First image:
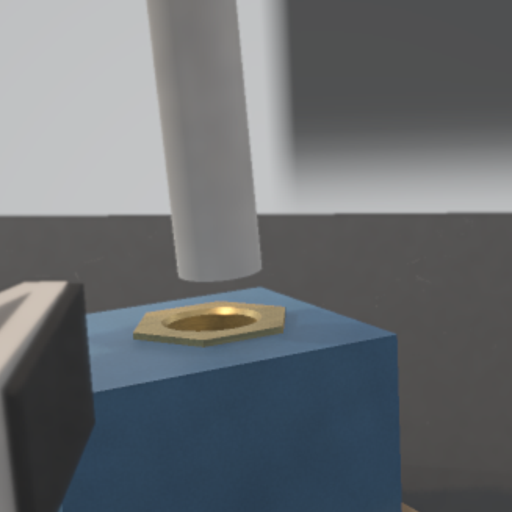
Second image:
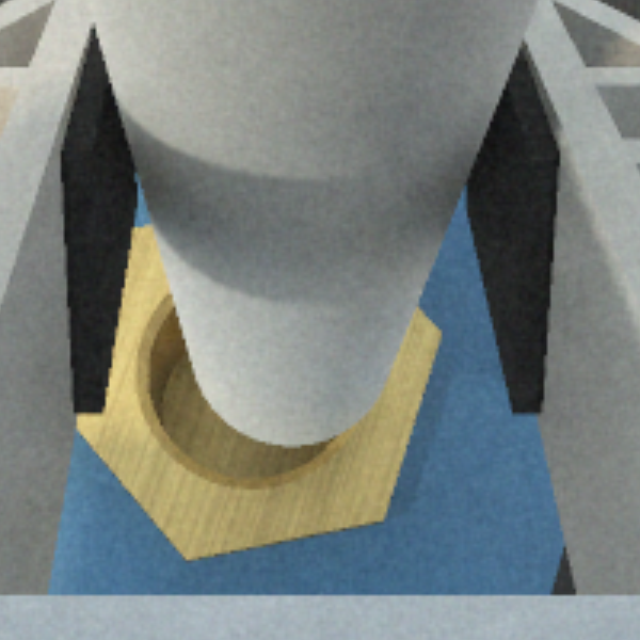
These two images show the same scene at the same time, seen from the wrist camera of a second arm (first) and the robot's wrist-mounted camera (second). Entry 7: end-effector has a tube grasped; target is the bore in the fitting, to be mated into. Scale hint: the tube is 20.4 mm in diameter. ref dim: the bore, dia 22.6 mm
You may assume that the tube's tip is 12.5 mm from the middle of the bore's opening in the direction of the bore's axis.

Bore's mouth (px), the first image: (211, 319)
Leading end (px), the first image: (220, 271)
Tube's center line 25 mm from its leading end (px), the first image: (209, 169)
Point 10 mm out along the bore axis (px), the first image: (209, 279)
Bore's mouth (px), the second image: (252, 370)
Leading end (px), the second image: (291, 343)
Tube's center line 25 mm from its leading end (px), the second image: (294, 294)
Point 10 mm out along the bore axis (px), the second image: (251, 350)
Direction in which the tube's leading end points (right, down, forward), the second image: [0.00, 0.30, 0.95]
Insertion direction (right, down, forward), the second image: [0.00, 0.35, 0.94]
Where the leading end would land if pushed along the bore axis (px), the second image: (290, 368)
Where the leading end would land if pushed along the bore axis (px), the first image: (223, 321)

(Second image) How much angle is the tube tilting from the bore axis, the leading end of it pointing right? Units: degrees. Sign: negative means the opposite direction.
0

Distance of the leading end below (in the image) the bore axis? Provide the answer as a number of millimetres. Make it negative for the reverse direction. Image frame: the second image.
-0.2

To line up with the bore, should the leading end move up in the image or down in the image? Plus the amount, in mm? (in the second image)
0.2 mm down

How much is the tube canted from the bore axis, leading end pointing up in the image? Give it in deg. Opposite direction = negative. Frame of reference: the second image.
3

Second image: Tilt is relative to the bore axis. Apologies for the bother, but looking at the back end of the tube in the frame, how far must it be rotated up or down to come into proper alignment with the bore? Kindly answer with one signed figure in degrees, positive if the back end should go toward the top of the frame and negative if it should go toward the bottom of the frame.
+3°

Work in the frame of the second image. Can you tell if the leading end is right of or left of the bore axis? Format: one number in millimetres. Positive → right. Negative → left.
4.1

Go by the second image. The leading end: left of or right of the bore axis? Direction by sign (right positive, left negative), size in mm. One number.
4.1

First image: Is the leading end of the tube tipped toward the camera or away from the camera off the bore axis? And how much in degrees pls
2° away
